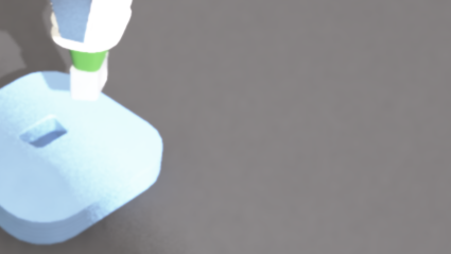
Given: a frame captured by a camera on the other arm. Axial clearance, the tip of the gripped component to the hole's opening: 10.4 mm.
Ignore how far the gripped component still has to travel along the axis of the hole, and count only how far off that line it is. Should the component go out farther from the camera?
No

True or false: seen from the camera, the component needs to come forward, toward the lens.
True

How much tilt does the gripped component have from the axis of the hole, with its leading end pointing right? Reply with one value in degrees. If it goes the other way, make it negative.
0

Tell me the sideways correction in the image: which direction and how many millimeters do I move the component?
Left, 11.3 mm

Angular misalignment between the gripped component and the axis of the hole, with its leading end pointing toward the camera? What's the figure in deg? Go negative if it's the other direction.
-2

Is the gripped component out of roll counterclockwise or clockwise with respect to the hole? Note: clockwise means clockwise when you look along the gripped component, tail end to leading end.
Counterclockwise

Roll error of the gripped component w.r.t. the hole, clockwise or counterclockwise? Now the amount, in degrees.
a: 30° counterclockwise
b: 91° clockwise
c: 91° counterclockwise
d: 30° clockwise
a

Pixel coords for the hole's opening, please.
(44, 131)

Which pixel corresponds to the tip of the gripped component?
(88, 87)

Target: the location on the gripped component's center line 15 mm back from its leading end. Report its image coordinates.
(90, 39)

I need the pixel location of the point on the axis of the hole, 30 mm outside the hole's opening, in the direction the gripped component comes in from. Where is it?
(44, 35)

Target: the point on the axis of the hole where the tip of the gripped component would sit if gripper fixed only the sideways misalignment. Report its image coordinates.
(44, 100)

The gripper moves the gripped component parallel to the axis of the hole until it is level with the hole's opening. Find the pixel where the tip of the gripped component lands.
(87, 118)
